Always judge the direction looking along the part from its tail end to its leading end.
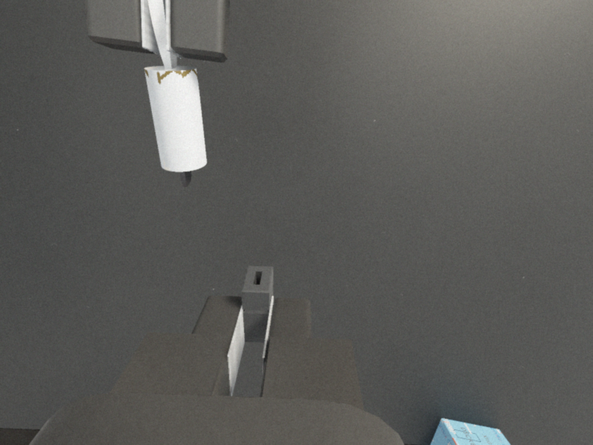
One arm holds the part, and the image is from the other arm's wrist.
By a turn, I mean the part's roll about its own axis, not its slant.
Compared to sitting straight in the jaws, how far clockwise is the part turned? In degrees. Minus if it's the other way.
4
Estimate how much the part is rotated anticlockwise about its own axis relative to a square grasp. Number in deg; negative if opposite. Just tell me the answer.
-4
